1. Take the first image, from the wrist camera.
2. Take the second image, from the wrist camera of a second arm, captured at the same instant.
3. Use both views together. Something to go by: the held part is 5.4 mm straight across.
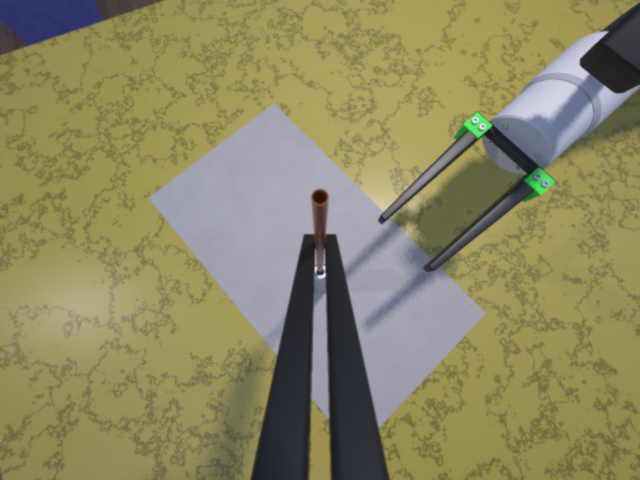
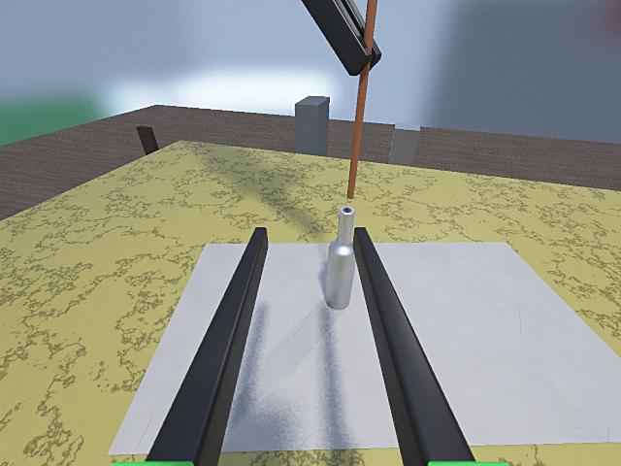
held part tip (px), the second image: (350, 197)
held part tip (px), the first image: (320, 268)
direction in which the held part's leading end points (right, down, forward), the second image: [-0.01, 0.81, 0.59]
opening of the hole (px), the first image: (320, 271)
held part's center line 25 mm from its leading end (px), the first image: (320, 264)
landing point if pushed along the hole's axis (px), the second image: (348, 210)
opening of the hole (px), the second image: (347, 210)
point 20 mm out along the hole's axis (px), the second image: (349, 188)
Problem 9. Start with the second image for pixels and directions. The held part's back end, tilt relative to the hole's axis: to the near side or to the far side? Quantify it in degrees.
0°
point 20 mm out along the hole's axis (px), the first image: (320, 268)
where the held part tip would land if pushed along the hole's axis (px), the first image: (320, 270)
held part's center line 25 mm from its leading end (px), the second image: (353, 167)
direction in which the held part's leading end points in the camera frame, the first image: [0.00, 0.23, 0.97]
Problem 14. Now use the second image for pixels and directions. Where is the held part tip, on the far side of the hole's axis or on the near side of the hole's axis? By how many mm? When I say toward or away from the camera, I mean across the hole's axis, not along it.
0.3 mm to the near side
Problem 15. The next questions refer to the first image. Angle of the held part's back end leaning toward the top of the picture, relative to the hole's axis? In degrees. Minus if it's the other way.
0
